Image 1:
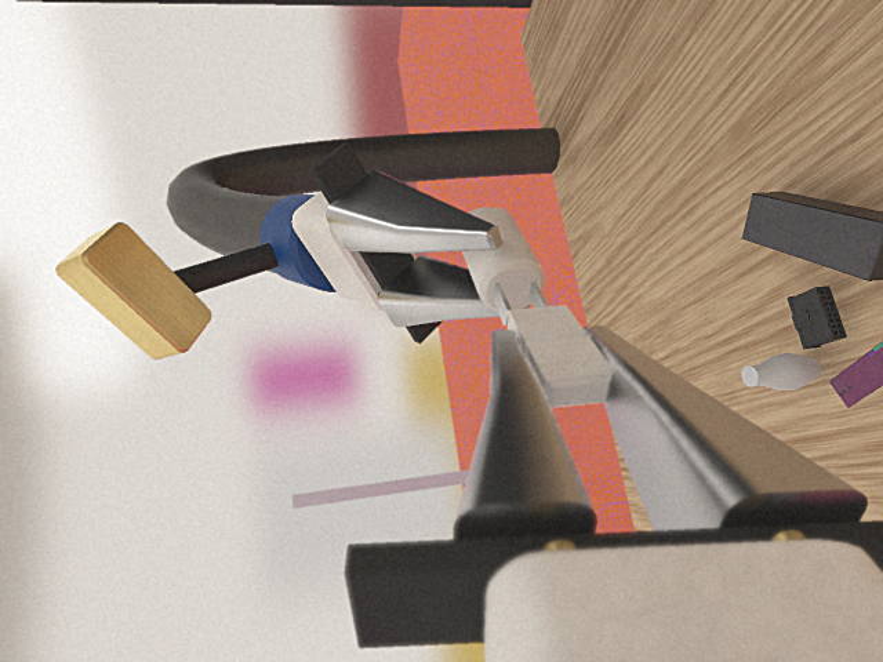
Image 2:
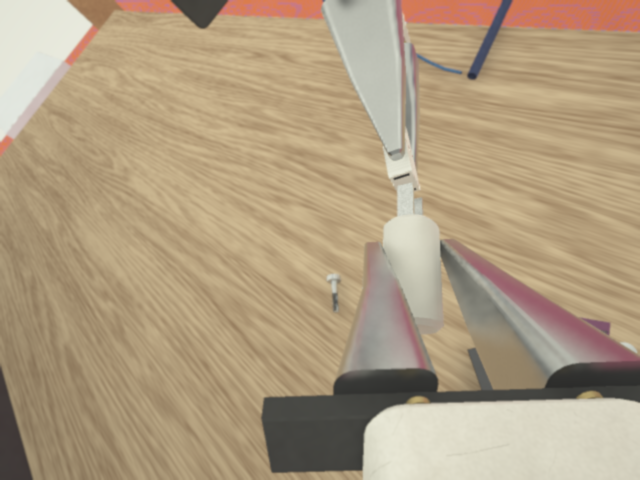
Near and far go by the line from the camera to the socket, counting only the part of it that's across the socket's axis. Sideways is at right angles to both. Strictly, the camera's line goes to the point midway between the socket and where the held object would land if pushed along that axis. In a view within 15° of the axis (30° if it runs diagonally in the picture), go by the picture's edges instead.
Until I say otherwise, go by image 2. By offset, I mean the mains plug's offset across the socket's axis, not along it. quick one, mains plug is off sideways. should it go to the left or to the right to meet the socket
to the left
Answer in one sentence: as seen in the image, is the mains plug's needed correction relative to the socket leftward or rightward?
Its needed correction is leftward.
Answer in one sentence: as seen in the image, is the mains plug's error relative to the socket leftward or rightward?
Its error is rightward.
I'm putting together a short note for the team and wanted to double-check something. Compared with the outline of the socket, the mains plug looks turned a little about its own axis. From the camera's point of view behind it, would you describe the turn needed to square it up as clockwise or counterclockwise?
Clockwise
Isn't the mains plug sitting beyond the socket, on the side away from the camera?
No
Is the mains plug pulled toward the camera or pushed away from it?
pulled
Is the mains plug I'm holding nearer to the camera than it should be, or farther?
It's nearer than it should be.
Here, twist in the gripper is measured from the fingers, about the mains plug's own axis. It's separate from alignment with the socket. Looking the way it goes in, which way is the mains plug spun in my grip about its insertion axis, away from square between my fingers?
Counterclockwise
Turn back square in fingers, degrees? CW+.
+29°
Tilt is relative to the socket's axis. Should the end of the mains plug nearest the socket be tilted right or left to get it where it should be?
left
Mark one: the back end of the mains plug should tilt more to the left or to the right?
right
